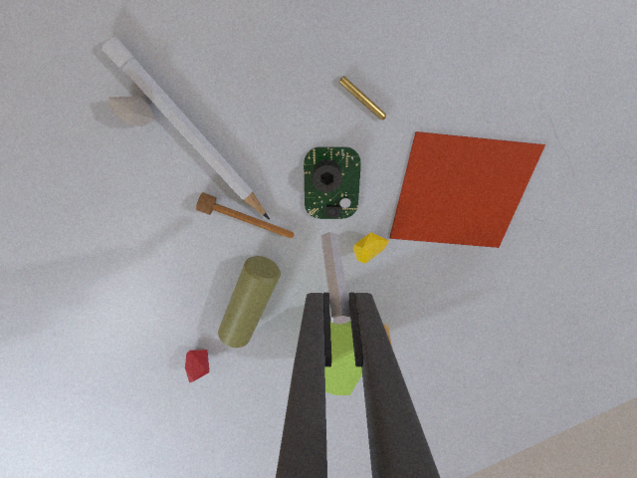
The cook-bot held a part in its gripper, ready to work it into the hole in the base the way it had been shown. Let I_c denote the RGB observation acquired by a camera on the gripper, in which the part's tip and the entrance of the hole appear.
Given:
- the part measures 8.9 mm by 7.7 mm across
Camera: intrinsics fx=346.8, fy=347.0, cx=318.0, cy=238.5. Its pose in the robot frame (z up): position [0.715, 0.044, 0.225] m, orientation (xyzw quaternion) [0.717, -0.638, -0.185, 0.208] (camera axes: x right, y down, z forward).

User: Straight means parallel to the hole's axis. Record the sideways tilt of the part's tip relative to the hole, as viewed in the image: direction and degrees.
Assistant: Left, 4°
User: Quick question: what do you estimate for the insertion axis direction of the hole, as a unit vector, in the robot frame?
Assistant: [0.00, 0.00, -1.00]
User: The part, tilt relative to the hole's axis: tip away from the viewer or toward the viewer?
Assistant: Toward
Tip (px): [329, 237]
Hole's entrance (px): [327, 179]
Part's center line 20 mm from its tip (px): [334, 271]
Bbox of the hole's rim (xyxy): [321, 173, 333, 185]
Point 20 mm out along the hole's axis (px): [327, 192]
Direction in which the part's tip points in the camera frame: [-0.09, -0.76, 0.64]
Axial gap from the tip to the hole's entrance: 69 mm
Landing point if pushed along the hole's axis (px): [326, 180]
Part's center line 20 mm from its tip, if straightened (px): [330, 261]
